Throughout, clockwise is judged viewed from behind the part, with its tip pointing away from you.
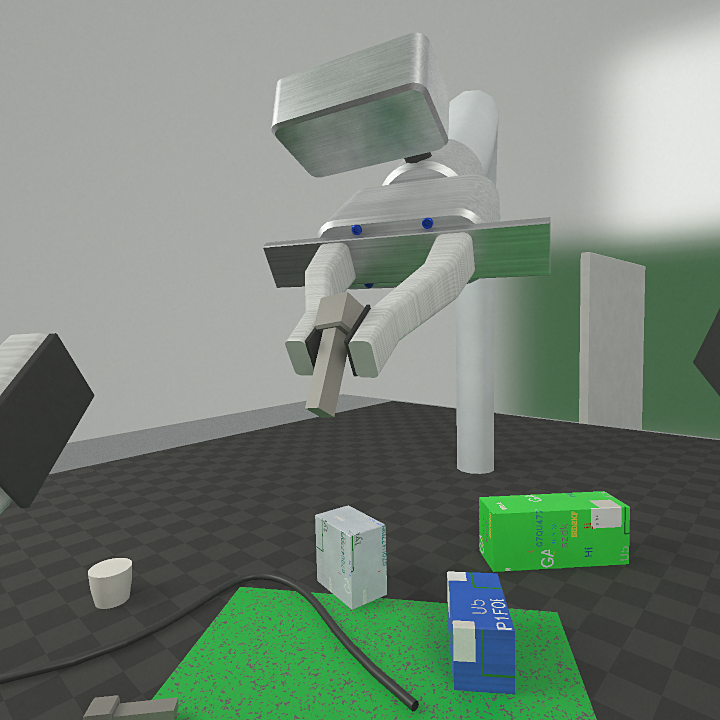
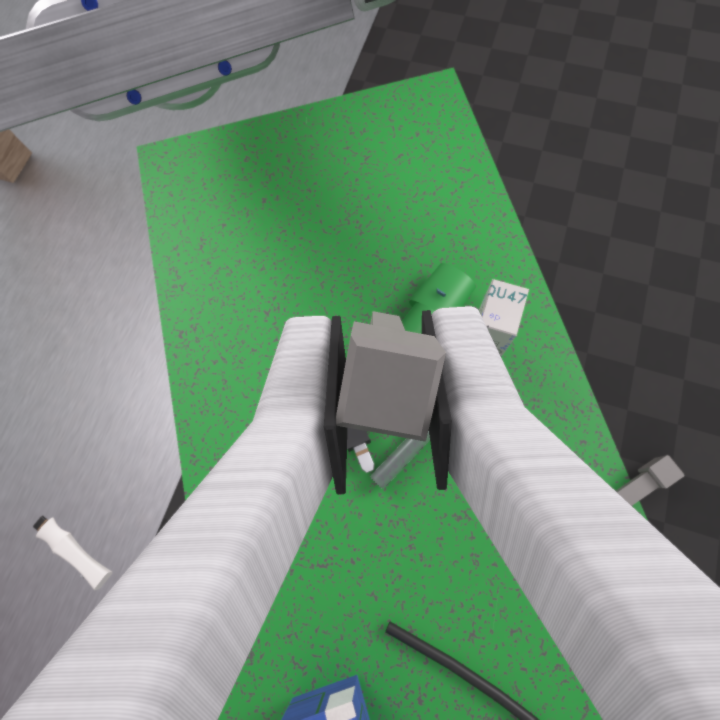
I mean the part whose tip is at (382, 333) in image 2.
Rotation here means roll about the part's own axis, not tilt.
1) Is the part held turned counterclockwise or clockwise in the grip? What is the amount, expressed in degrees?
14° clockwise
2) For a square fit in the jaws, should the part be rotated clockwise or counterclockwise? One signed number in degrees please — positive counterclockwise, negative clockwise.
+14
